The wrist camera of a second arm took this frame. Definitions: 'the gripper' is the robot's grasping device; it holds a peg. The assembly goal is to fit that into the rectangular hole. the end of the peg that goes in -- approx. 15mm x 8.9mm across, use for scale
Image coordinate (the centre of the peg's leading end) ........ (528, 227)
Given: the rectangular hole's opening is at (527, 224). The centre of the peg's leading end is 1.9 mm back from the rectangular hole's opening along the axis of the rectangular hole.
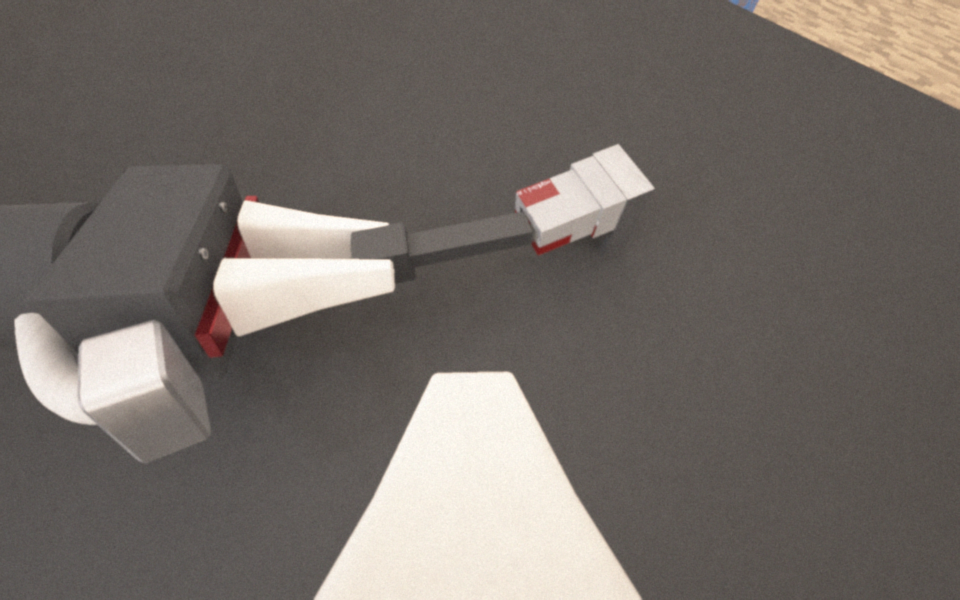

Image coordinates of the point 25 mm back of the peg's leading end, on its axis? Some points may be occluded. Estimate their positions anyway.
(480, 237)
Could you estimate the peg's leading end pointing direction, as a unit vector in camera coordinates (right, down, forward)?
[0.98, -0.20, 0.03]
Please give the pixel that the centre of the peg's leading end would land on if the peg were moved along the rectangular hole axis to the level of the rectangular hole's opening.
(531, 226)
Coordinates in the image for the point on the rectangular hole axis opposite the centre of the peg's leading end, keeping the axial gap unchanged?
(523, 225)
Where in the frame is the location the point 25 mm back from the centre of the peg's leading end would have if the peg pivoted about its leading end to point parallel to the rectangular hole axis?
(483, 245)
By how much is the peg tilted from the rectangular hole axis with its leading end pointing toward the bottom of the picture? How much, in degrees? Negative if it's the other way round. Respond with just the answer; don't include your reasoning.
+11
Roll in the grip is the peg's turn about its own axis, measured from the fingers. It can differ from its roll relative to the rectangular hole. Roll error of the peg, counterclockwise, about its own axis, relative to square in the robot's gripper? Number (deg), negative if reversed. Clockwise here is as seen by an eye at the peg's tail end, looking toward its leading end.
-8
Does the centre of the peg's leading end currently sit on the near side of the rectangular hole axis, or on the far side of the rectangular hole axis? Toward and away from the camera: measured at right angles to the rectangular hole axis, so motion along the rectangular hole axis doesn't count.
Near side
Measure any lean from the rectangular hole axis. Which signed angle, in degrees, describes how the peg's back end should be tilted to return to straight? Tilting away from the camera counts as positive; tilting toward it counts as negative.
-8°
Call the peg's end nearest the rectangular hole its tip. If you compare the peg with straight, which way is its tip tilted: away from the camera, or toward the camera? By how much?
Toward the camera, 8 degrees
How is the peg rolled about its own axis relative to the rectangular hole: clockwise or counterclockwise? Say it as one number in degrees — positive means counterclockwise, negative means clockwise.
+9
